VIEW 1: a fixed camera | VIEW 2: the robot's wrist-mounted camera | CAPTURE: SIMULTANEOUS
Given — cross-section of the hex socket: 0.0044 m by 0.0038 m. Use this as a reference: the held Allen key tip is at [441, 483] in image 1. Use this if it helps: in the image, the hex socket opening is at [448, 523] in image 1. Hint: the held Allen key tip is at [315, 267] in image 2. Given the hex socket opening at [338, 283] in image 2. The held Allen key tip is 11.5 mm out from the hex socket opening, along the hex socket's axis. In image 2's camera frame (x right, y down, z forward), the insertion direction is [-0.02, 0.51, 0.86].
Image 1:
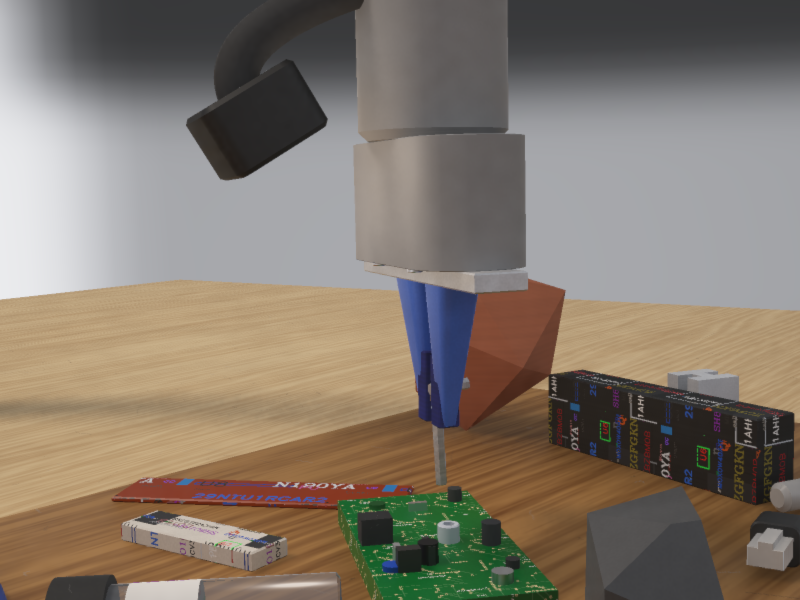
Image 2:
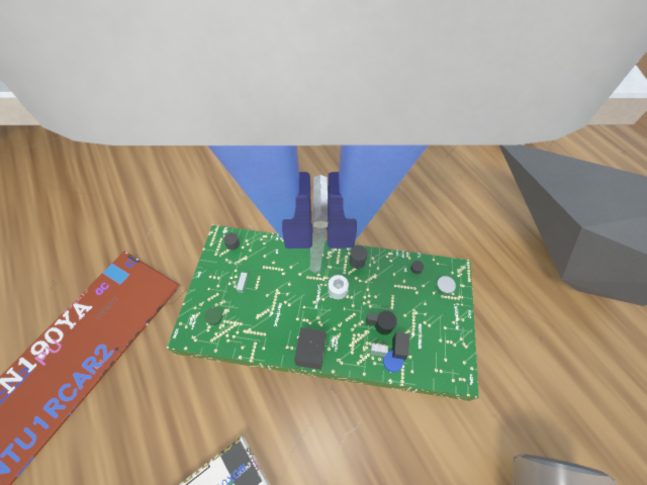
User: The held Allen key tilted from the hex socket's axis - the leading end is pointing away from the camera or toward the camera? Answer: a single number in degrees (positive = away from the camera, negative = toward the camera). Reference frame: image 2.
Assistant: +3.8
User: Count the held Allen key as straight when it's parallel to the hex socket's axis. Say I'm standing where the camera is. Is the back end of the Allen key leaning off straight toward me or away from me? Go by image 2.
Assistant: Toward
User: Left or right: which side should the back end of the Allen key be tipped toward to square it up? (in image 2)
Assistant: Left
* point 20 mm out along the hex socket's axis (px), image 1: [447, 466]
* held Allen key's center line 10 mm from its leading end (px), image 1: [439, 456]
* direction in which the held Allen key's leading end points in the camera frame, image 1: [0.07, 0.98, 0.18]
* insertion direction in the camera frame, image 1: [0.02, 0.99, 0.11]
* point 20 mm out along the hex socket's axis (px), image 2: [340, 258]
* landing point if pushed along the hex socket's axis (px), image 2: [315, 281]
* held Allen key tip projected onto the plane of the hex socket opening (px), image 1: [442, 516]
